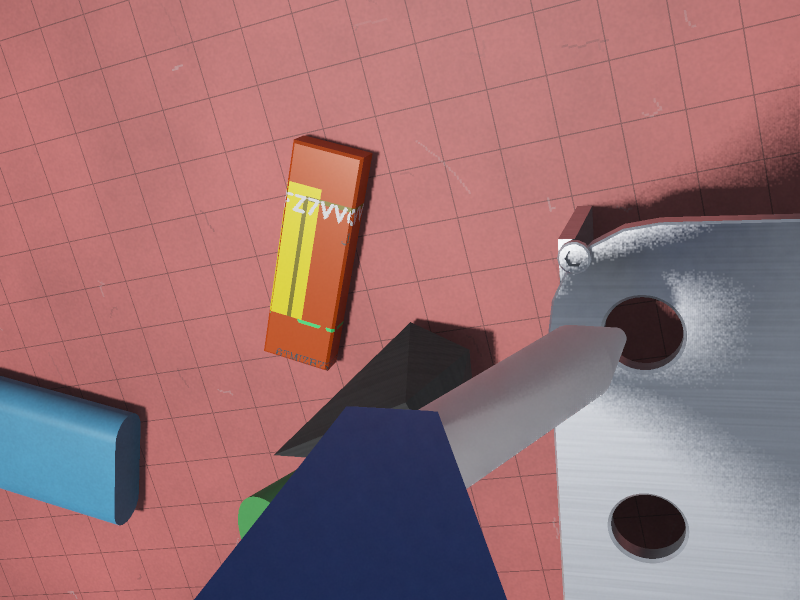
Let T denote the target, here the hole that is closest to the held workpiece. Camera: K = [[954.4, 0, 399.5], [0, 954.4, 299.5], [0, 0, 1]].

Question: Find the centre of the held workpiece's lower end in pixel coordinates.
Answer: (618, 336)
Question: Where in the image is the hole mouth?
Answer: (642, 335)
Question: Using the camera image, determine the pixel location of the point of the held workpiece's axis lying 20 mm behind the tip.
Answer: (539, 386)
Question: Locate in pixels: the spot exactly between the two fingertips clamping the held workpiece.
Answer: (389, 479)
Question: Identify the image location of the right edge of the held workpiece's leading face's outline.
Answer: (626, 340)
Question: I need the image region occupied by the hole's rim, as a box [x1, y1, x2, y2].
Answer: [603, 298, 683, 371]
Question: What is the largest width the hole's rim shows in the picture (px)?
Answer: 80 px
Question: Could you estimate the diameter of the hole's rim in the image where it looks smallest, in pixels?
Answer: 72 px
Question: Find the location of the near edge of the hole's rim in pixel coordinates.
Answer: (651, 299)
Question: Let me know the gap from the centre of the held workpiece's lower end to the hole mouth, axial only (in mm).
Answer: 18 mm
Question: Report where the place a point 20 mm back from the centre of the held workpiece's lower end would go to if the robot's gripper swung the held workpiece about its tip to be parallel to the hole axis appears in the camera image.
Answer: (604, 387)
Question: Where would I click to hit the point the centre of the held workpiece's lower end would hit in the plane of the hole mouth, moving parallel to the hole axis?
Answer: (628, 300)
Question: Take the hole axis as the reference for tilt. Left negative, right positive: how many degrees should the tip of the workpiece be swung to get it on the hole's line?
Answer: -26°
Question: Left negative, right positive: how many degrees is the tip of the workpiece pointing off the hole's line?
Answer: 26°
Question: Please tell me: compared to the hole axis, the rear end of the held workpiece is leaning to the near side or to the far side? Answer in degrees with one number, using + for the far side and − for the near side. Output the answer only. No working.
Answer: 11
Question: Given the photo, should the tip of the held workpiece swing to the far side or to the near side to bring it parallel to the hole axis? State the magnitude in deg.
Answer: far side, 11 degrees
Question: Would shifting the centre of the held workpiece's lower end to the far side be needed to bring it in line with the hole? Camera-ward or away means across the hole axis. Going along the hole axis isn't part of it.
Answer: yes
